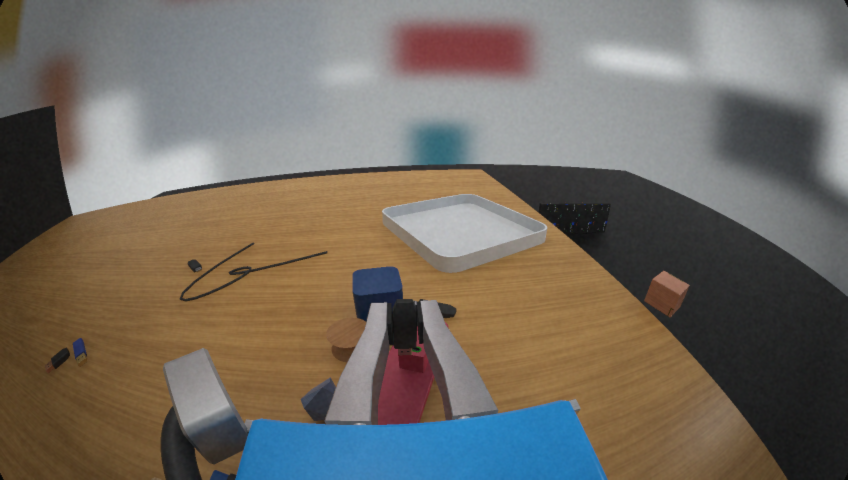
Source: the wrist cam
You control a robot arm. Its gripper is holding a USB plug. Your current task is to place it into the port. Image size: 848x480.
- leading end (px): [405, 353]
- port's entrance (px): [413, 348]
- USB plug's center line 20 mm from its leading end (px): [404, 329]
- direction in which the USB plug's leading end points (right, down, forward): [-0.03, 0.91, 0.42]
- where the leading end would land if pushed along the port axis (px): [405, 358]
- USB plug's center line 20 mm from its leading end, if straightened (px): [403, 329]

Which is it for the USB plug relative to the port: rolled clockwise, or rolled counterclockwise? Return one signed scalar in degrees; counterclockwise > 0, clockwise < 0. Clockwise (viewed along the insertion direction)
20.0

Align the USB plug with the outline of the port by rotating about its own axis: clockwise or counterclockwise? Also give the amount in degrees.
20.0° clockwise

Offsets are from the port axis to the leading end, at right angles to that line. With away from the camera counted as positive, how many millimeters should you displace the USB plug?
8.1 mm

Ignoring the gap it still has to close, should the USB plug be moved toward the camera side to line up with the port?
No

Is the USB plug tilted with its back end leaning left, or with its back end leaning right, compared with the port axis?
right

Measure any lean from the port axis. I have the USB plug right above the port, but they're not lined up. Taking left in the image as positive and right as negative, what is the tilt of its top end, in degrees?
-2.4°
